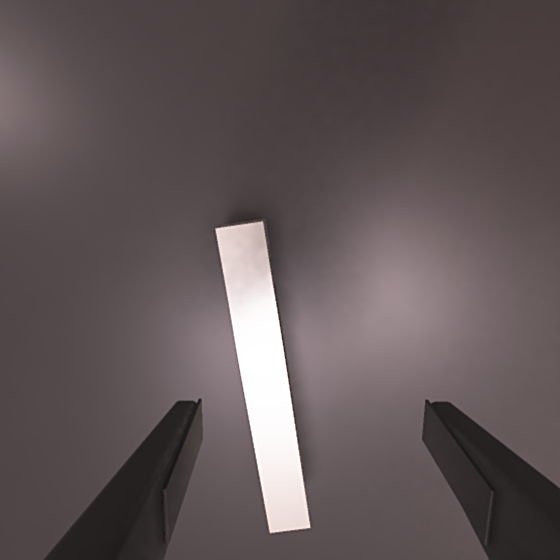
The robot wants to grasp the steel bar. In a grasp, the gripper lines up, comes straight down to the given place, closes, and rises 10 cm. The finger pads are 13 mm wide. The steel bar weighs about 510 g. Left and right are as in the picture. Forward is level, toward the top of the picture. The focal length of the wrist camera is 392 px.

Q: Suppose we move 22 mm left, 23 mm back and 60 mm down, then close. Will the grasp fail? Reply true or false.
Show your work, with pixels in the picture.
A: Open fingertips: [181, 393] and [323, 393]
Their height above the table: 10 mm
Way in: clear.
The fingers overlap it by 17 mm from their tips.
Width at the pads: 18 mm
Once gripped, the pads press on it head-on.
Weight: about 510 g
Center of mass: [267, 376], 11 mm horizontally from the middle of where it's gripped
The pads can hold that.
Answer: false

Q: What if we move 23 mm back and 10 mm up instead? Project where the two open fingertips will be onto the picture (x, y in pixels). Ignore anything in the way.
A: [200, 510] and [431, 511]

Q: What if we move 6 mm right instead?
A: [221, 418] and [442, 419]

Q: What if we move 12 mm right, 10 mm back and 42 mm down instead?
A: [253, 384] and [414, 385]

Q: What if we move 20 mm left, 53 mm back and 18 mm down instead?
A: [164, 522] and [341, 523]
